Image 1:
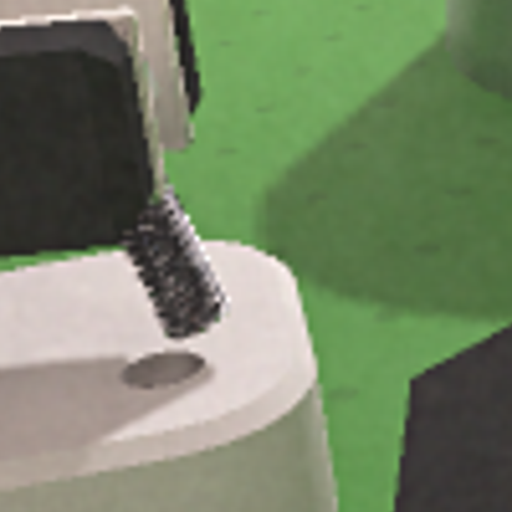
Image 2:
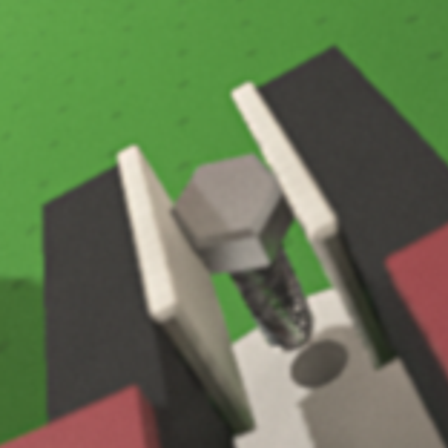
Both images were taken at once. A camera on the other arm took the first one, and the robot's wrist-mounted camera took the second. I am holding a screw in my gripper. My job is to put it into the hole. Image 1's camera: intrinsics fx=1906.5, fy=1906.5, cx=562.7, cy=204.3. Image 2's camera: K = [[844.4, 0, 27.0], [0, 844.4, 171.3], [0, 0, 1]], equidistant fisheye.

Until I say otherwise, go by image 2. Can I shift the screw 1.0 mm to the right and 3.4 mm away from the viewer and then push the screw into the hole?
Not yet. That move goes the wrong way. Swing the screw's rear end 15.1° away from the viewer, pivoting on its tip. Shift the screw 1.0 mm to the right and 3.4 mm toward the viewer. Then push it straight in.
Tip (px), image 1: (199, 320)
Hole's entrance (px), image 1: (162, 369)
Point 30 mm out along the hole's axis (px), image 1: (93, 9)
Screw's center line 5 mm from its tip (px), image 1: (172, 268)
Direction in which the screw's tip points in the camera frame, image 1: [0.35, 0.86, 0.38]
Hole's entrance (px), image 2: (318, 363)
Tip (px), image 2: (289, 328)
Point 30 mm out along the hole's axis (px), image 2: (198, 144)
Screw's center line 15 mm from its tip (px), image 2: (251, 249)
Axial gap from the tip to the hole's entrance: 3.4 mm
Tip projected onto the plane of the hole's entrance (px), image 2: (300, 349)
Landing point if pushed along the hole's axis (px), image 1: (205, 358)

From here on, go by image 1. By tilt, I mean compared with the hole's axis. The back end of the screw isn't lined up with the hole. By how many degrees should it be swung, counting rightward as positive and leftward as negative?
+15.2°
